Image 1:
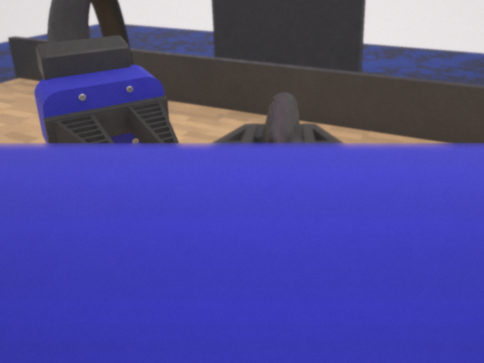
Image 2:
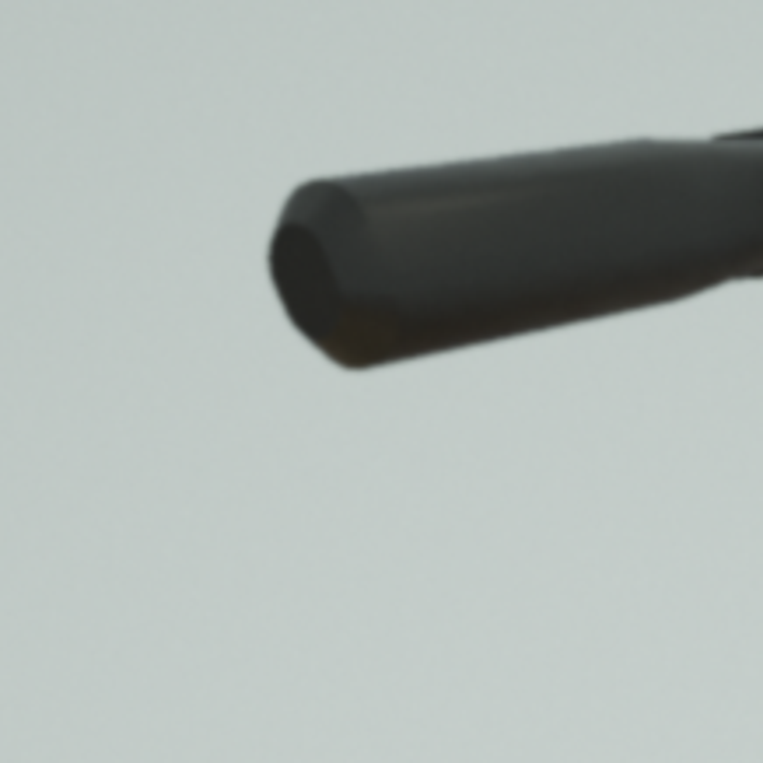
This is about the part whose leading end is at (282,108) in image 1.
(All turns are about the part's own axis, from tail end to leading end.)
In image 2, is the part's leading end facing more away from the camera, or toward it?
toward
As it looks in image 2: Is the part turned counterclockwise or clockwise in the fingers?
counterclockwise
